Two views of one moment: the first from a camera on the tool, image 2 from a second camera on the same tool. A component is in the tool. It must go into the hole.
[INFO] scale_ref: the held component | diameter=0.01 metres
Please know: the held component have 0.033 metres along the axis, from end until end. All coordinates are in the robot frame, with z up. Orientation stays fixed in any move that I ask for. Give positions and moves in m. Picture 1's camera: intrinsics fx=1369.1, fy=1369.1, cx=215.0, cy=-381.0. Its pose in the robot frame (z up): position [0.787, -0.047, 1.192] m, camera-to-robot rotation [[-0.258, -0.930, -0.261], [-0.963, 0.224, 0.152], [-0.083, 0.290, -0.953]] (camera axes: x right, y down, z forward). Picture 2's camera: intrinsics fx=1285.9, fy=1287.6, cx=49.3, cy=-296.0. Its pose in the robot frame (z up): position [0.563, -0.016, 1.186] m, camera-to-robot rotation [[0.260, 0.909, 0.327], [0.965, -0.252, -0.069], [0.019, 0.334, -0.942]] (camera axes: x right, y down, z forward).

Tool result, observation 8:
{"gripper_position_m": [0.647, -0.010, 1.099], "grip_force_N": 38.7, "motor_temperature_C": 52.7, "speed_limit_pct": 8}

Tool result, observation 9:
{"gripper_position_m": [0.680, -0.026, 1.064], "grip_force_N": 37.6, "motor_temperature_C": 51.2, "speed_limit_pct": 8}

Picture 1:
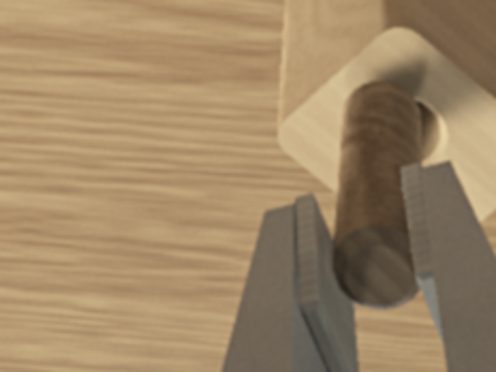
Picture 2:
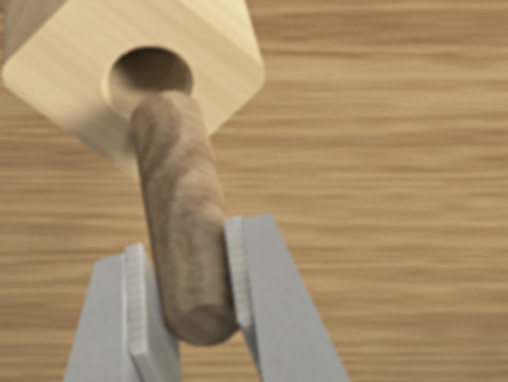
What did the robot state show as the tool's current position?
[0.680, -0.026, 1.064]
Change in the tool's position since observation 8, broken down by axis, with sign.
[0.033, -0.016, -0.035]
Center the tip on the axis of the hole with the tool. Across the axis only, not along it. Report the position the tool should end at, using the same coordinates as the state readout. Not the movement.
[0.675, -0.027, 1.064]
